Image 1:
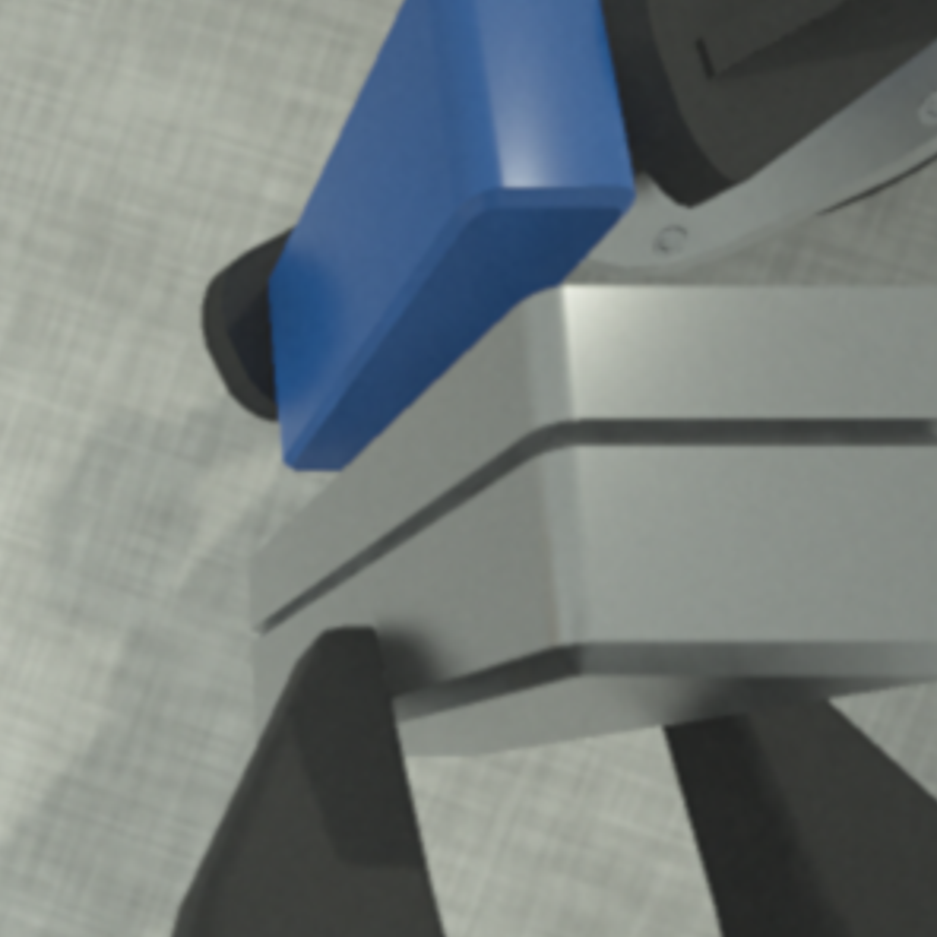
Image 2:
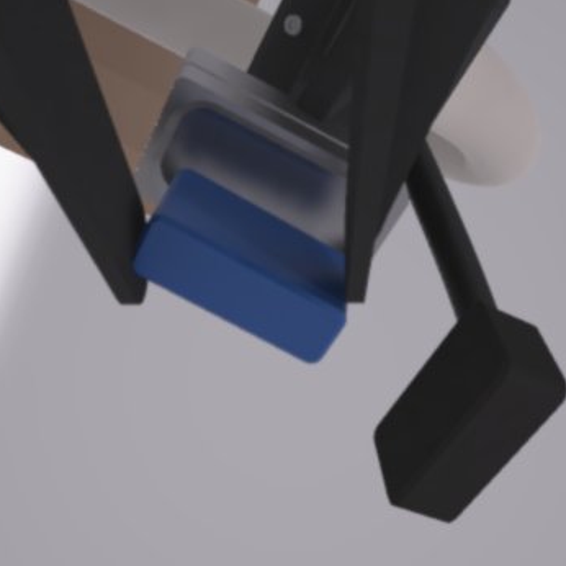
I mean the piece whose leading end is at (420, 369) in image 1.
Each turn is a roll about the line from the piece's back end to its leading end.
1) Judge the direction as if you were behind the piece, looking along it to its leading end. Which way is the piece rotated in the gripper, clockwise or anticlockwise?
Clockwise
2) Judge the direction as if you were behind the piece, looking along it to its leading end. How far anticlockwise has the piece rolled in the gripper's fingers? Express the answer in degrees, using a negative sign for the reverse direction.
-30.0
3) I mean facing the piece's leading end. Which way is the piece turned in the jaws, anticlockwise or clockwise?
Anticlockwise
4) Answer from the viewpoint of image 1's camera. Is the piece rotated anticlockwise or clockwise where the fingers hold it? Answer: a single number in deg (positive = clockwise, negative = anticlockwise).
-30.0
